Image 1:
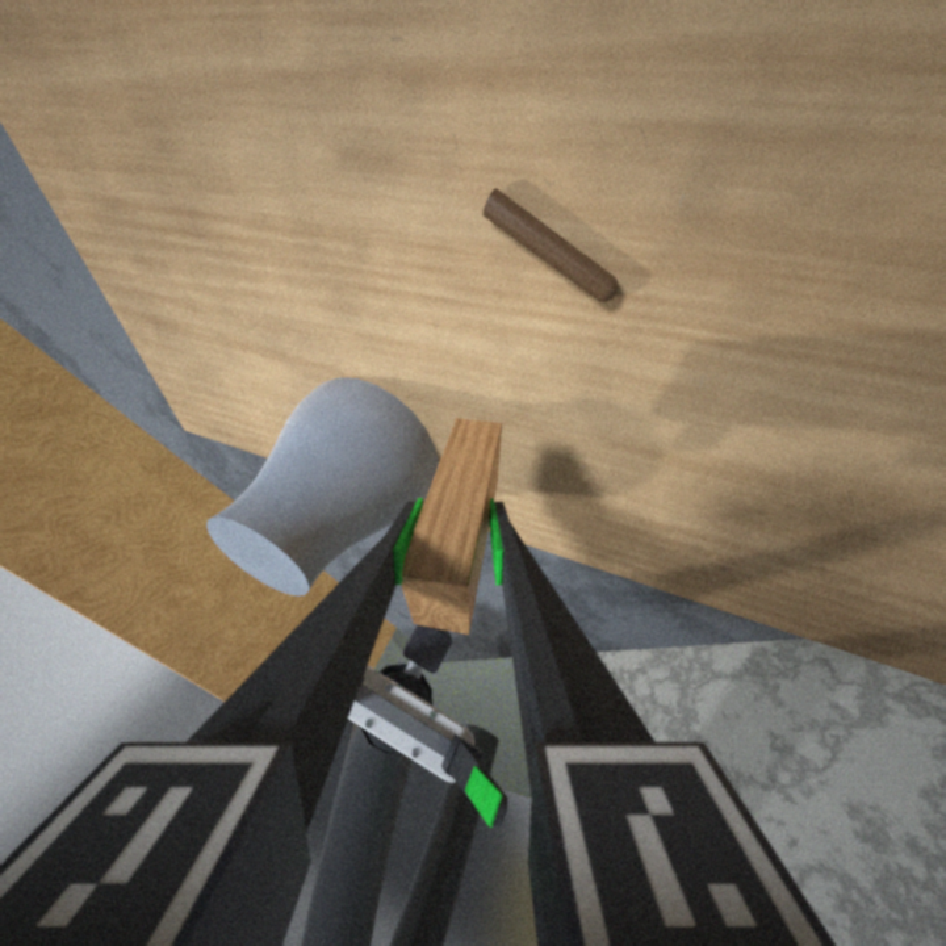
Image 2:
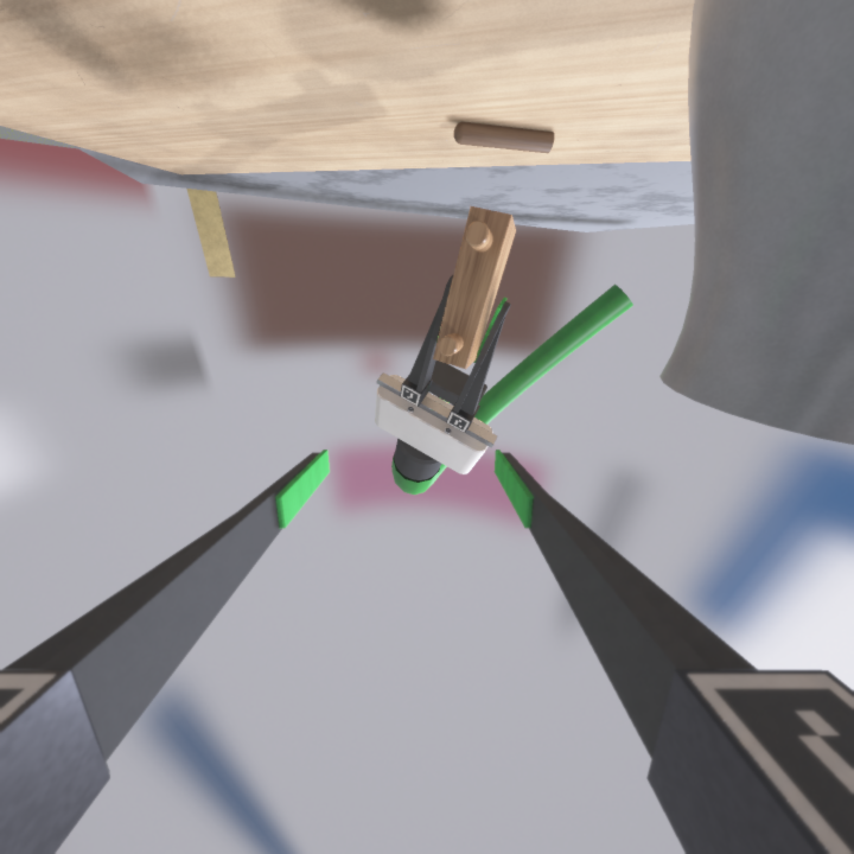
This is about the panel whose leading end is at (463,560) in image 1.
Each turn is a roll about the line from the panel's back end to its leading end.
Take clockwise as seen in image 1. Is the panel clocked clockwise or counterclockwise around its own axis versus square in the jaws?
clockwise
